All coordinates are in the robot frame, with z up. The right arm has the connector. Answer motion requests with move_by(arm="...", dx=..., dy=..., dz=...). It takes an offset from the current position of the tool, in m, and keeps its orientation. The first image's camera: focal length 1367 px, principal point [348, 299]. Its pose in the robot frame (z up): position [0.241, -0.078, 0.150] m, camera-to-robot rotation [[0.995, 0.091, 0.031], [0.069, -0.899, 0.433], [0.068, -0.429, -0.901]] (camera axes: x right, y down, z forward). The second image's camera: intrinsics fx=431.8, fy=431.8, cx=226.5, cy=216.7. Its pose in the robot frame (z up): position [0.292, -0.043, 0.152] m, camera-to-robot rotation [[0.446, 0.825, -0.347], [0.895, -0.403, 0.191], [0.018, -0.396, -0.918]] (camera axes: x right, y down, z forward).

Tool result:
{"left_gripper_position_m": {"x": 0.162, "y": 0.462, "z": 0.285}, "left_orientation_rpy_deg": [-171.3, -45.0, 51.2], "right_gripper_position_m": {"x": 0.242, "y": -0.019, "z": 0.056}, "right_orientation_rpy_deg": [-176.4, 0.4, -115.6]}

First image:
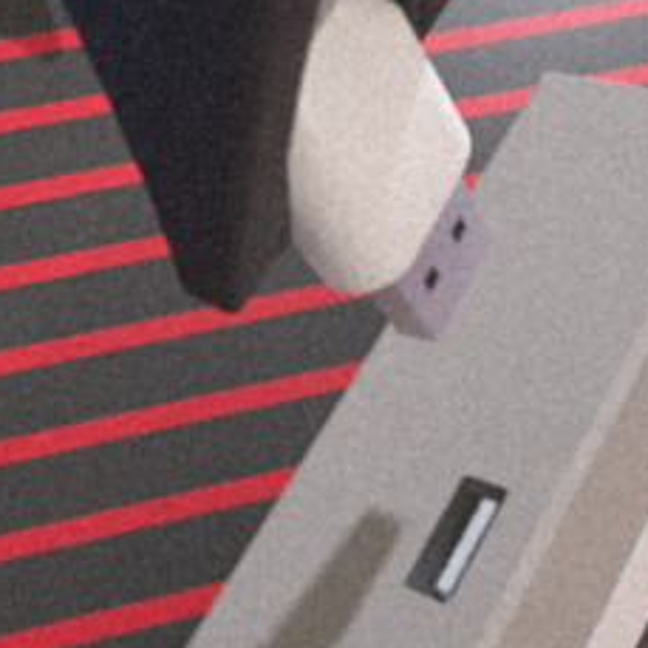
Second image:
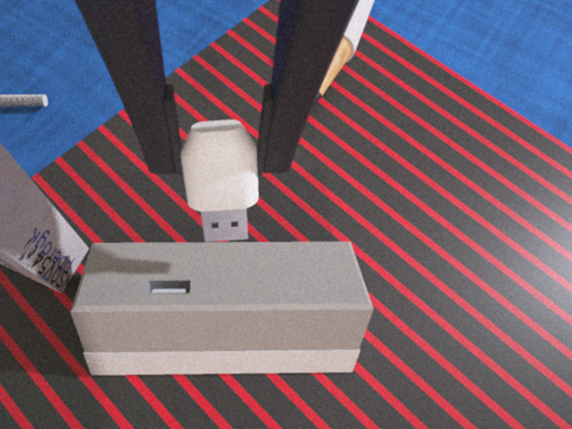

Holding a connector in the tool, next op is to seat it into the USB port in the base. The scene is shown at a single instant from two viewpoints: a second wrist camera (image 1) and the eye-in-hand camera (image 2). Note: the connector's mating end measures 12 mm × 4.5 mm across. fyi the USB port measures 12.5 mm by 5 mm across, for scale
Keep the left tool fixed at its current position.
move_by(arm="left", dx=0.000, dy=0.000, dz=0.000)
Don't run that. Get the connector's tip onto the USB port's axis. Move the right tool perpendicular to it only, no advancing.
move_by(arm="right", dx=-0.003, dy=-0.017, dz=0.002)
